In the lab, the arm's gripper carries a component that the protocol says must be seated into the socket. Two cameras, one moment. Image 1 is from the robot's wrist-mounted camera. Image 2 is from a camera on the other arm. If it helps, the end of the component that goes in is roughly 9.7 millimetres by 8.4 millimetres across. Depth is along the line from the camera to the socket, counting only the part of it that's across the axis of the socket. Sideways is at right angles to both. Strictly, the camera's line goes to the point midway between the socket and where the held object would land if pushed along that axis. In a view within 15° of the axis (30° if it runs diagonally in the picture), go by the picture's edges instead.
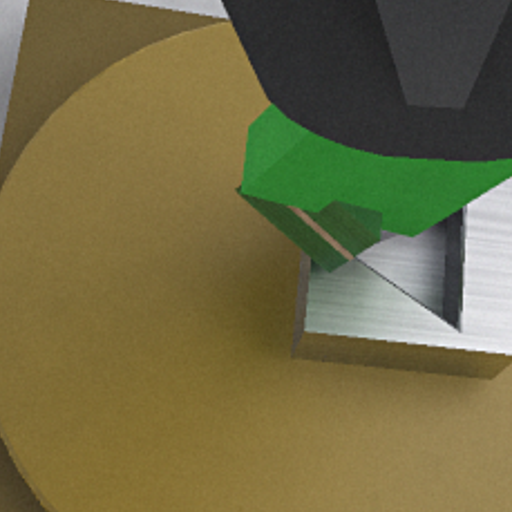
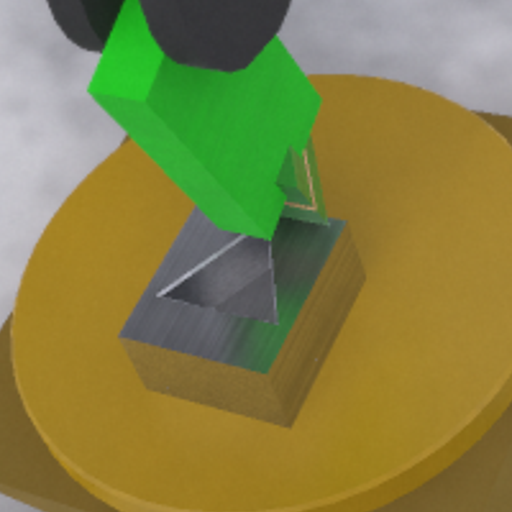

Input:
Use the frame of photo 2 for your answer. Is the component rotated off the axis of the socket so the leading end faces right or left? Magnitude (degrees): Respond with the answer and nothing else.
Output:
right, 11 degrees

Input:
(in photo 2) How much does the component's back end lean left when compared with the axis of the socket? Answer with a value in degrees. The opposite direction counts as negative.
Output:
11

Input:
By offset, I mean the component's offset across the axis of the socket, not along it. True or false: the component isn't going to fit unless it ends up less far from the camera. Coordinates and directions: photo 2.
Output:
True

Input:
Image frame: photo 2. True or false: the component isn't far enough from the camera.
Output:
False

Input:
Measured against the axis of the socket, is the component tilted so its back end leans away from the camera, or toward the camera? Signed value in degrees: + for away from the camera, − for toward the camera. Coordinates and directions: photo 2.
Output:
-13

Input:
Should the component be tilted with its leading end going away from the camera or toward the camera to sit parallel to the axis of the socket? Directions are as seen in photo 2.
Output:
toward

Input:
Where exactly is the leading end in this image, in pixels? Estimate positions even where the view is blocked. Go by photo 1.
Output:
x=300, y=209

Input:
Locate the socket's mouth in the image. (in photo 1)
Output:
x=420, y=251

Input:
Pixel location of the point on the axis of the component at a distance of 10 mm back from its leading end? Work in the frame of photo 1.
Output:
x=357, y=164

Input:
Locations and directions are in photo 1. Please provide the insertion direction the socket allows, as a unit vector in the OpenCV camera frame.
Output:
[-0.25, 0.33, 0.91]

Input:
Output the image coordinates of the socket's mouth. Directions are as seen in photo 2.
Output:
x=233, y=278

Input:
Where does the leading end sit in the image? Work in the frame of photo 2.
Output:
x=293, y=190

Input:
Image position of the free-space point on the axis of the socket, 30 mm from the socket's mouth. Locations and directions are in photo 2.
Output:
x=130, y=41

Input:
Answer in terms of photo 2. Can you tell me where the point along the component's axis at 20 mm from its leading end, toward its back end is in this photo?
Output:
x=212, y=92

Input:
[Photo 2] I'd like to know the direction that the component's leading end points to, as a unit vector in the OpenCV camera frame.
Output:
[0.36, 0.45, 0.82]

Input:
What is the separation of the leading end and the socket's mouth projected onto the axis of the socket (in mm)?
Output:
1.2 mm

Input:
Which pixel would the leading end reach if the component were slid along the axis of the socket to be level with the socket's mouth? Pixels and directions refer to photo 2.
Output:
x=296, y=198

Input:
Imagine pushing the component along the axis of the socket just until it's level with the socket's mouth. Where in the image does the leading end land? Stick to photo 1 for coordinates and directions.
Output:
x=298, y=214
